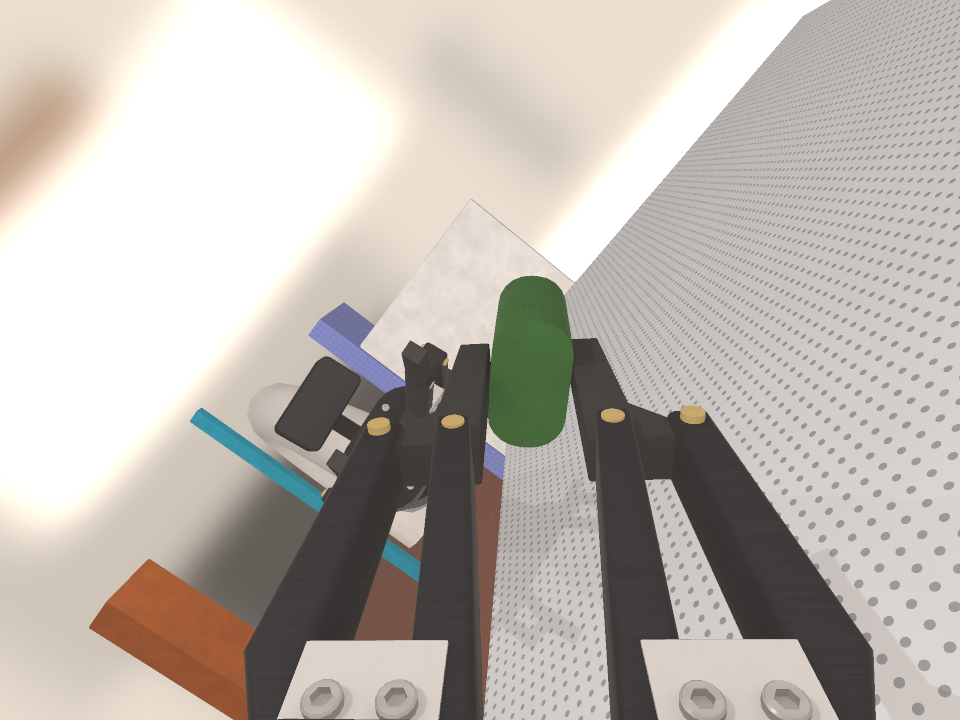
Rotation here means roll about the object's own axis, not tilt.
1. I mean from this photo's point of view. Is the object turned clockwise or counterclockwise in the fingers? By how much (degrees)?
Clockwise, 7 deg
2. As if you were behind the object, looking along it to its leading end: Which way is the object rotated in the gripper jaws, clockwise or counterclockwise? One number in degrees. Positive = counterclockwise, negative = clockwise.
-7
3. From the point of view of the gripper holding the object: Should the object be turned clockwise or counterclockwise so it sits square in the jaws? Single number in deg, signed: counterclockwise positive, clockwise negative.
7
